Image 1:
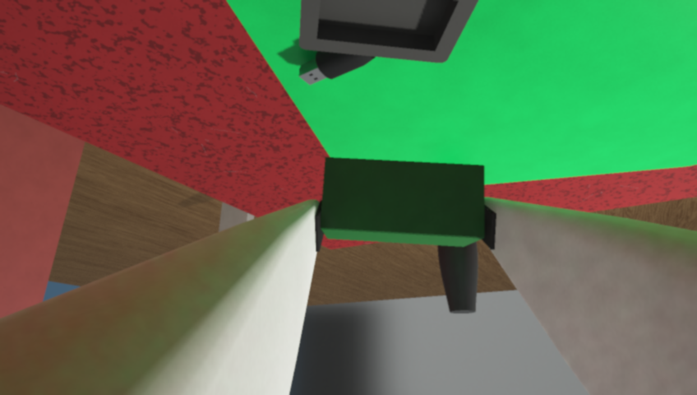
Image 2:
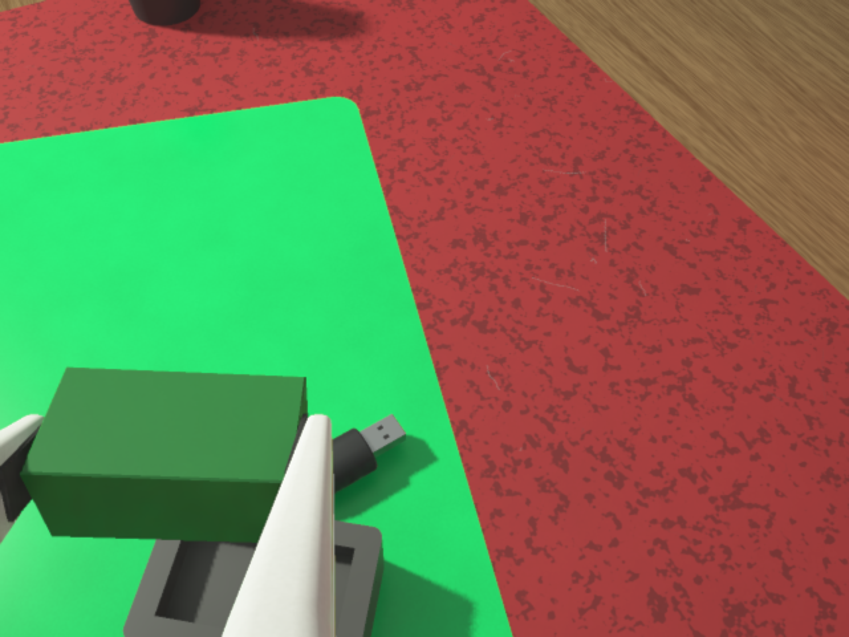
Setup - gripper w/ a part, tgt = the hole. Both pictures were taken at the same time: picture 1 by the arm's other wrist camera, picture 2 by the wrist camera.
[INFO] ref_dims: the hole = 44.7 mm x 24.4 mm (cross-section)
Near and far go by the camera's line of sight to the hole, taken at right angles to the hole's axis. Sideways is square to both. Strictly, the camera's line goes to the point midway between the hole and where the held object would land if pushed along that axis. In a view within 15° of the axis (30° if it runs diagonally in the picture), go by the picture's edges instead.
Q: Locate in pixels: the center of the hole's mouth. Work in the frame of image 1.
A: (383, 20)
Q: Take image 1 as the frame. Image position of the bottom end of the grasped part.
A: (400, 171)
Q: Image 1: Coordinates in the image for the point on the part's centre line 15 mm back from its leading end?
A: (398, 221)
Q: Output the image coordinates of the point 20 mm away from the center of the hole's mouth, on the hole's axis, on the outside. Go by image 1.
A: (384, 68)
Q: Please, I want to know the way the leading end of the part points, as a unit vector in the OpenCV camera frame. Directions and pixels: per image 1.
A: [0.06, -0.98, 0.20]
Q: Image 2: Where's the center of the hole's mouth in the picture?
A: (257, 581)
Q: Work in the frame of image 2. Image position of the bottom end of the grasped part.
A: (189, 486)
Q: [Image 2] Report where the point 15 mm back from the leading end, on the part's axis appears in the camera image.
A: (177, 438)
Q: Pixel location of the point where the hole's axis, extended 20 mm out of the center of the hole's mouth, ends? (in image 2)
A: (243, 554)
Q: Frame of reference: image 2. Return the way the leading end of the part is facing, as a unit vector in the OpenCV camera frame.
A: [-0.07, 0.71, 0.70]
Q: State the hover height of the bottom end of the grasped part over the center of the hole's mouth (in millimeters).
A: 57.1
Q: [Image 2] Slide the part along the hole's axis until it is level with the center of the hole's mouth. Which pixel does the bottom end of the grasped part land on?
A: (241, 578)
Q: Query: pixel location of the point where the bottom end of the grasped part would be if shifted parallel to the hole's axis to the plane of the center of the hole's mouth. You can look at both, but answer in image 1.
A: (395, 22)
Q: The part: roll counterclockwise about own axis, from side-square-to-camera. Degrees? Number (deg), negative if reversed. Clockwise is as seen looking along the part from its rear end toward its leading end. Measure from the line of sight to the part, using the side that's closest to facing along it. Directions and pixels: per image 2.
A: -23
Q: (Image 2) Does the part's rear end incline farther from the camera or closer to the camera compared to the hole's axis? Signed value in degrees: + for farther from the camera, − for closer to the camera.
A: +7
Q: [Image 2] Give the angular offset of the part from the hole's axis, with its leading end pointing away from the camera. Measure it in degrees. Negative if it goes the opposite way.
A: -7
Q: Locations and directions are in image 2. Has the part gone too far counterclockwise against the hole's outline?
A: Yes
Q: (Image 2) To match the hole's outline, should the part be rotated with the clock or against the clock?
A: with
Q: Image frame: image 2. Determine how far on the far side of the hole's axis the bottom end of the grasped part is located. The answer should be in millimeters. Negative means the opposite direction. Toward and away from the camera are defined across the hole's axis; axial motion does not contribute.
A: +2.8
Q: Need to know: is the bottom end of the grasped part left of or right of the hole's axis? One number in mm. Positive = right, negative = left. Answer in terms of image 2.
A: -2.9
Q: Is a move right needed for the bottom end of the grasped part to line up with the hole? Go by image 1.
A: no
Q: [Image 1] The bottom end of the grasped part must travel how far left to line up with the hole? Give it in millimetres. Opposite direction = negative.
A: +3.9
